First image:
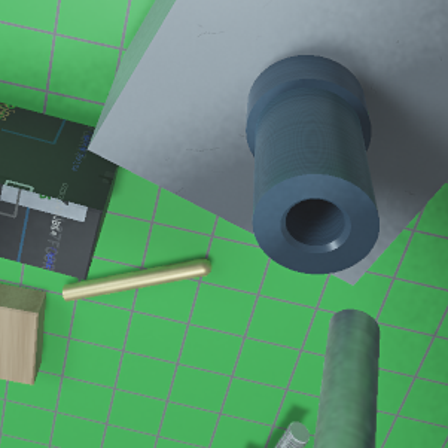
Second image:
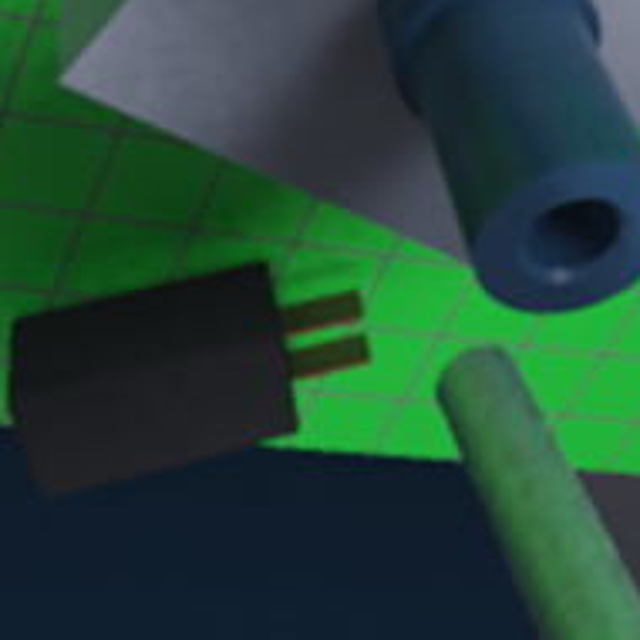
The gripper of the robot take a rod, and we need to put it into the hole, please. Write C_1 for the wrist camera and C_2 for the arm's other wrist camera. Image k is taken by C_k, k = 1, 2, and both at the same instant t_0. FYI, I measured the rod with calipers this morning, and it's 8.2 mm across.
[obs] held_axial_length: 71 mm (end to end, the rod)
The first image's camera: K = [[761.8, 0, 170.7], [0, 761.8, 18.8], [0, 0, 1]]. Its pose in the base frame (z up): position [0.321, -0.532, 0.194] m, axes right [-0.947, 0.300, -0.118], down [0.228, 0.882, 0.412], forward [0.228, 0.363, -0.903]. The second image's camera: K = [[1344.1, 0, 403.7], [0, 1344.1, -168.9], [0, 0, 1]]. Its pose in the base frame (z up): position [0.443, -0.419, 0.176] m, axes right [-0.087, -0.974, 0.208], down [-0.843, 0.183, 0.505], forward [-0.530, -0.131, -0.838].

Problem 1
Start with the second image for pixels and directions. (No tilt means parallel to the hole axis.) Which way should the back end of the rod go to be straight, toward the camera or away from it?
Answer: Away from the camera, by 6°.
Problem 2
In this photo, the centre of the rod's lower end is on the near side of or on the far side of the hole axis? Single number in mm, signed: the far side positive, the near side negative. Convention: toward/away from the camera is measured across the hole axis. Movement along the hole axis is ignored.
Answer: 0
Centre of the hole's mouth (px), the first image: [315, 225]
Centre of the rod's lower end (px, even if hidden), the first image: [354, 324]
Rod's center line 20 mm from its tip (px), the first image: [346, 423]
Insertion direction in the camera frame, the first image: [0.12, -0.41, 0.90]
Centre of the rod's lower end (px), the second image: [472, 372]
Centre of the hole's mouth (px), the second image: [576, 241]
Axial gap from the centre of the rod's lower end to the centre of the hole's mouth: 10 mm
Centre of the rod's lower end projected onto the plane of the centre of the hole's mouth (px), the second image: [447, 290]
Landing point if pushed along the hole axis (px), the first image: [349, 282]
